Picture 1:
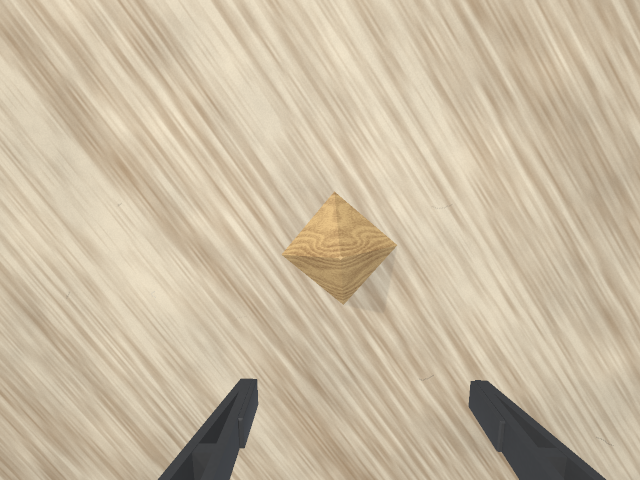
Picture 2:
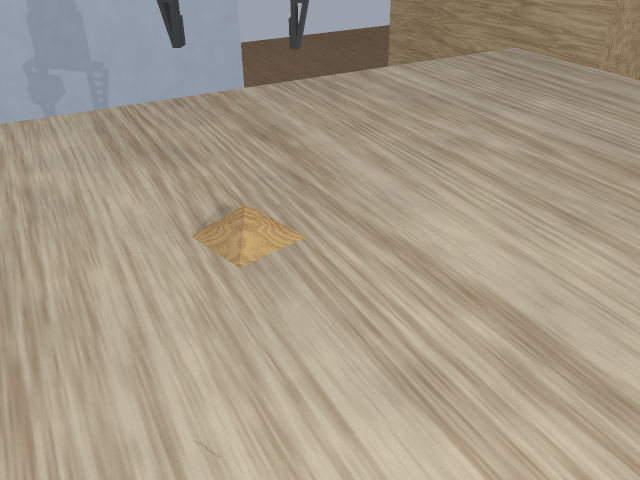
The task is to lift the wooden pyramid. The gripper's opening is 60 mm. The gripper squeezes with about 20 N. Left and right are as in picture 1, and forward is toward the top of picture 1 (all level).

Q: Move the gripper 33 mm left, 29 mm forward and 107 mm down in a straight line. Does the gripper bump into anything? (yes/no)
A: yes
